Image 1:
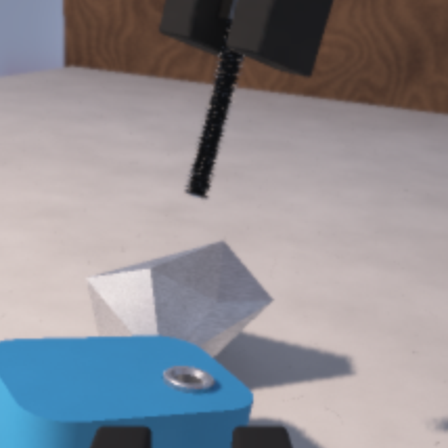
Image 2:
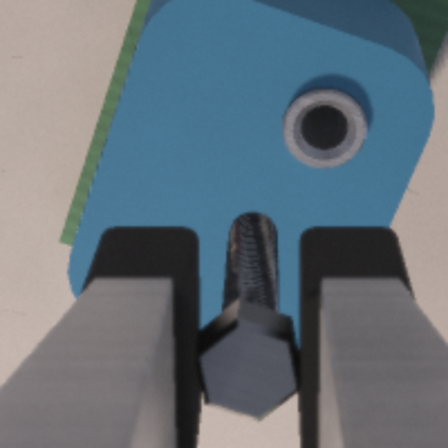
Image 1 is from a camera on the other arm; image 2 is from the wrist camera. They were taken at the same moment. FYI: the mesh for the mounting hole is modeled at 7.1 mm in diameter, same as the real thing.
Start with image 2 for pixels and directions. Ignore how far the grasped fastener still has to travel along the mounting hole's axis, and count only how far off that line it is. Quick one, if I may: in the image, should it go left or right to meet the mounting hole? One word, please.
right

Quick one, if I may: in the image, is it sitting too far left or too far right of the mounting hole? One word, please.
left

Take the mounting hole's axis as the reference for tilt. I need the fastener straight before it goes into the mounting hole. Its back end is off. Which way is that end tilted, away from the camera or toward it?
Toward the camera.

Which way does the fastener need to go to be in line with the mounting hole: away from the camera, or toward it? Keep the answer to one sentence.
It needs to go away from the camera.

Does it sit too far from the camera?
No.
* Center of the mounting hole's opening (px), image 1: (189, 375)
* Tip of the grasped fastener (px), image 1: (195, 195)
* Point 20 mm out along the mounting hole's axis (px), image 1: (203, 296)
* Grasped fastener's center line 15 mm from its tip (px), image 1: (213, 127)
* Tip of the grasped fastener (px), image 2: (253, 233)
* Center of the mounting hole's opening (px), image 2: (324, 130)
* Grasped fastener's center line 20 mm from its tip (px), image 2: (251, 292)
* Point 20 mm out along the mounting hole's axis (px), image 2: (328, 186)
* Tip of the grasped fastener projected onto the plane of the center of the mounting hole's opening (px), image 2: (258, 112)
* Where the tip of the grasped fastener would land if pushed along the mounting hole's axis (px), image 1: (169, 359)
